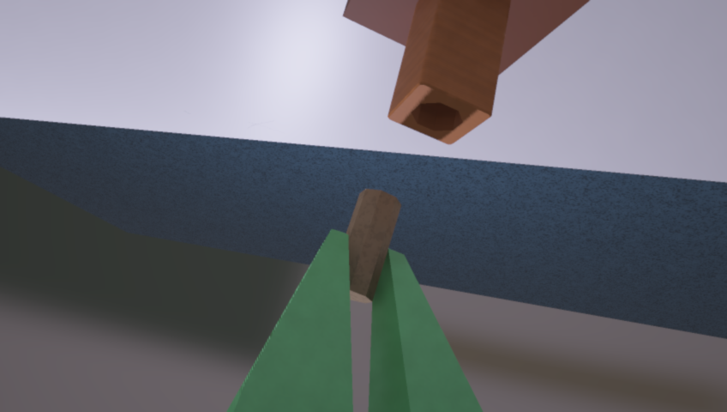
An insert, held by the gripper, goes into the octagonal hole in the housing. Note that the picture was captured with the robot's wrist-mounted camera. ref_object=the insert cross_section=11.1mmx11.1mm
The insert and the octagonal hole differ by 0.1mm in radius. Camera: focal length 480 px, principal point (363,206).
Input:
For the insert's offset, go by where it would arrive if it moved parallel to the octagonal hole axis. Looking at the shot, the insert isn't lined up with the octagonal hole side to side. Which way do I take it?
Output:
Right

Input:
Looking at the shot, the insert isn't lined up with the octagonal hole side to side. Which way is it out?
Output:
Left

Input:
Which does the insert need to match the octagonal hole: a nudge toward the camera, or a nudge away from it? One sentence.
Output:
It needs a nudge toward the camera.

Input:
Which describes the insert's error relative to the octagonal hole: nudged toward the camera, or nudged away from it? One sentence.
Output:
It's nudged away from the camera.

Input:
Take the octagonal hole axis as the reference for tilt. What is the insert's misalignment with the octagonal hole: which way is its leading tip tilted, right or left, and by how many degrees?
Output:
Right, 4 degrees

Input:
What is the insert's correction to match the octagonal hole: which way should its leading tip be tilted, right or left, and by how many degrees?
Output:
Left, 4 degrees
